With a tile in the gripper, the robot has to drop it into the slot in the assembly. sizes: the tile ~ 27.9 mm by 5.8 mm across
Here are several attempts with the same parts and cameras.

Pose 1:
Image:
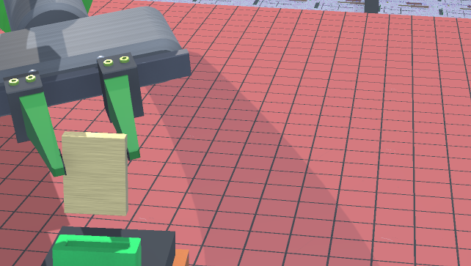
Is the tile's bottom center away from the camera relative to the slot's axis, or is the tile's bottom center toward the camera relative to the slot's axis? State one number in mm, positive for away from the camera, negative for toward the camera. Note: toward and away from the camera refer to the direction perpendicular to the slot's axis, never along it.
+0.1
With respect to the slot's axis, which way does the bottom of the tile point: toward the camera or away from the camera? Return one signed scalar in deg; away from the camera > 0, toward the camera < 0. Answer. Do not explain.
0.0
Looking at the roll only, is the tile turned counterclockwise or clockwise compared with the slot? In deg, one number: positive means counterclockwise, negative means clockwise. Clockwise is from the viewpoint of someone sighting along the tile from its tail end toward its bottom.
0.0
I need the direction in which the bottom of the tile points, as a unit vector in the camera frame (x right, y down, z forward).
[-0.03, 0.95, 0.32]
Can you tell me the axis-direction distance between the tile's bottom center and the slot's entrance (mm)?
15.8 mm

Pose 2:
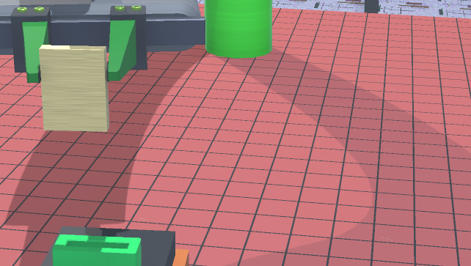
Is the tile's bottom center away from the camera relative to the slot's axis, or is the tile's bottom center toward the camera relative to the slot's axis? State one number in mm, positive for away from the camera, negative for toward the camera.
+2.6
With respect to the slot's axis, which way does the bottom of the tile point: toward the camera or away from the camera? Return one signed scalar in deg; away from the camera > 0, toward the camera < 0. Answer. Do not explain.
-0.1
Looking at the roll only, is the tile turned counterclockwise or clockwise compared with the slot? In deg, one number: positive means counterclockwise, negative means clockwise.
+0.8
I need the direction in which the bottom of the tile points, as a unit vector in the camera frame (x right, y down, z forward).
[-0.01, 0.95, 0.32]
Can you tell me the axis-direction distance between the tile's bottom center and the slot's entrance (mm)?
55.1 mm

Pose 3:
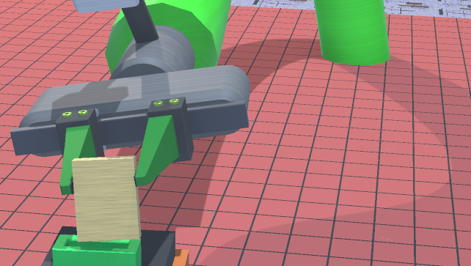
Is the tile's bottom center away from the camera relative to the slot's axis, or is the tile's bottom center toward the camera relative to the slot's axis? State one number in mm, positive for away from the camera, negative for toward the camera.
-4.7
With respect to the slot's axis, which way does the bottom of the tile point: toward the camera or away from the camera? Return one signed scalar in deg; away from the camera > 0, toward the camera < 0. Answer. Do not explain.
-13.1
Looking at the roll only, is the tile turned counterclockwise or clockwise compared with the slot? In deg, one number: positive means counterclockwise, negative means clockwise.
+0.9
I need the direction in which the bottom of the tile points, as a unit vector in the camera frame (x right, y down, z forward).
[0.05, 0.99, 0.11]
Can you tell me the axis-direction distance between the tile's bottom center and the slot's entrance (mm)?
4.3 mm

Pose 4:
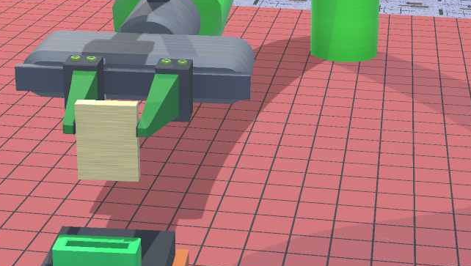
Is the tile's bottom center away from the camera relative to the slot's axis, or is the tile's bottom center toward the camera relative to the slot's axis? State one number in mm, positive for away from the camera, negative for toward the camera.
+14.6
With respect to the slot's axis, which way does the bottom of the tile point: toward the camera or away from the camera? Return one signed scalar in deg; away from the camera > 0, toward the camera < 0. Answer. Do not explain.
+1.3
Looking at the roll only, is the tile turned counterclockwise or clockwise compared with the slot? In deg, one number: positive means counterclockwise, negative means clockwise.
0.0
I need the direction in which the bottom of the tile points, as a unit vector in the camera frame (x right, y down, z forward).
[-0.01, 0.94, 0.35]
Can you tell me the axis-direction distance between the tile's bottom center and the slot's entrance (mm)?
26.0 mm

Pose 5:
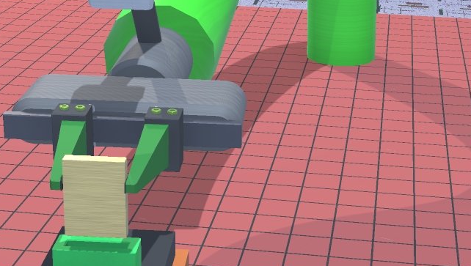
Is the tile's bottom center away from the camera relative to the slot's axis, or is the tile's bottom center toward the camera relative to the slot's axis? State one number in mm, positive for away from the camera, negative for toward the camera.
0.0
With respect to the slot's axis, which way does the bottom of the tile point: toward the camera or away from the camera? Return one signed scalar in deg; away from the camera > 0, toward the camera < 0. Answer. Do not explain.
0.0
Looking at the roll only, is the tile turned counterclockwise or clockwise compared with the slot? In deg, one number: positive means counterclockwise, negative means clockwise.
0.0
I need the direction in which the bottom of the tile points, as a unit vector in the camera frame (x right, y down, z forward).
[-0.02, 0.95, 0.32]
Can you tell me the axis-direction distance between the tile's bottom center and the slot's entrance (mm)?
4.7 mm

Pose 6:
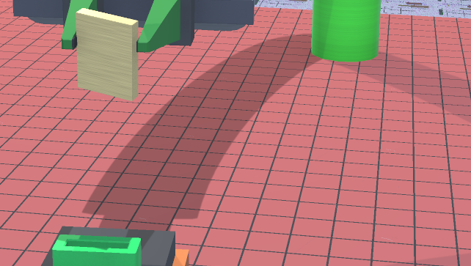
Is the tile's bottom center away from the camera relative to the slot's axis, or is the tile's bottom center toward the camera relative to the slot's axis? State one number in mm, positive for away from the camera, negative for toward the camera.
+18.2
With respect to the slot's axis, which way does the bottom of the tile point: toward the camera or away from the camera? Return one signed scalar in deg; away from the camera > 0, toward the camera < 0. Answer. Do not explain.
+10.1
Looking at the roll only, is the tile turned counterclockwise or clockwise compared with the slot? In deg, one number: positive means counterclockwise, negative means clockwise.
-19.3
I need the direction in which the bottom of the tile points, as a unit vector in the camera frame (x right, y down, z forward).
[-0.05, 0.87, 0.48]
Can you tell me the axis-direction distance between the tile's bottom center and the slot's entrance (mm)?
66.8 mm

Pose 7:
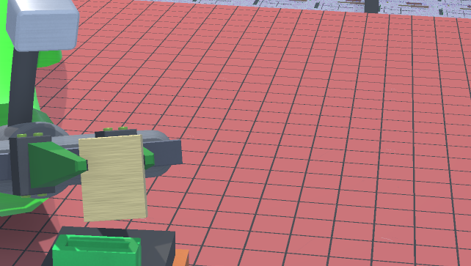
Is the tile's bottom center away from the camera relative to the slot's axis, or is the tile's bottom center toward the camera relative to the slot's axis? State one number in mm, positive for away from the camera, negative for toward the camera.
-4.9
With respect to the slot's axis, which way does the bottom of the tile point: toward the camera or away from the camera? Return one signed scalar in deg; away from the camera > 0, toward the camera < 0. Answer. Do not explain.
-19.8
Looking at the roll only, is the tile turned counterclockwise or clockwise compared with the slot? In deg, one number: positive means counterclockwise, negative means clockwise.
+0.8
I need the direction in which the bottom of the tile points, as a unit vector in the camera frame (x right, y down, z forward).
[0.07, 1.00, 0.00]
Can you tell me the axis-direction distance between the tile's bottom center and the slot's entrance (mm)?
14.1 mm

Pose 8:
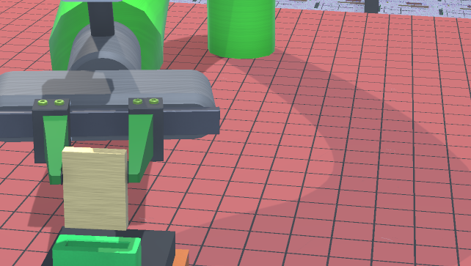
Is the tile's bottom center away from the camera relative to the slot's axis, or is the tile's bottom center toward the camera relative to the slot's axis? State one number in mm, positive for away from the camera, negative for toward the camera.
+0.1
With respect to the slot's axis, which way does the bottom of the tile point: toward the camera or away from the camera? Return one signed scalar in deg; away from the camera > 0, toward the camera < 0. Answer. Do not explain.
+0.2
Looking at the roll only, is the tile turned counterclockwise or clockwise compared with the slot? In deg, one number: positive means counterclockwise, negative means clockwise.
0.0
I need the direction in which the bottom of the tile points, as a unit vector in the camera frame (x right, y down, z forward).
[-0.02, 0.94, 0.33]
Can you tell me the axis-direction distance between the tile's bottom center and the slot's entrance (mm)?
8.6 mm
